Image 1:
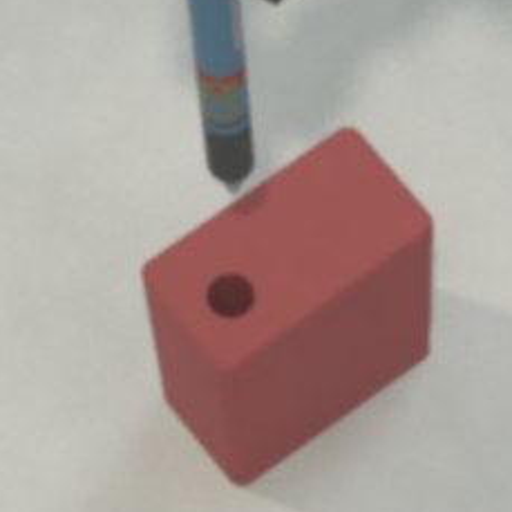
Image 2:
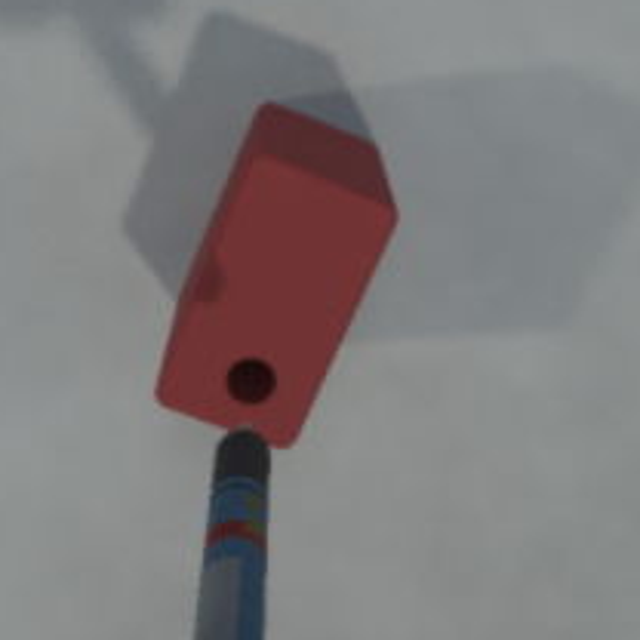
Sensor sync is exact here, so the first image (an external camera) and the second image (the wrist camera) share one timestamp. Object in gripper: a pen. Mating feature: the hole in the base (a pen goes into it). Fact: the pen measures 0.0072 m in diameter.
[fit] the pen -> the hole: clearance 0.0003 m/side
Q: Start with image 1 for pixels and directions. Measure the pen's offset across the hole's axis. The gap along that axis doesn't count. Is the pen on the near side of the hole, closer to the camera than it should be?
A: No
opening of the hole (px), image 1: (230, 295)
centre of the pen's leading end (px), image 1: (234, 194)
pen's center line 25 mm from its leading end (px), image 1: (225, 110)
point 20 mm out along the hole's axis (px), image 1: (223, 237)
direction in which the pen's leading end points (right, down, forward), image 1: [-0.01, 0.29, 0.96]
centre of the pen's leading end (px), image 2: (245, 425)
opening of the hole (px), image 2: (251, 381)
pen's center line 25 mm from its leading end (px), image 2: (238, 505)
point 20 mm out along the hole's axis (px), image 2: (247, 431)
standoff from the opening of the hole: 27.0 mm
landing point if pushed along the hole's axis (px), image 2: (250, 357)
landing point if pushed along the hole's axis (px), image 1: (243, 276)
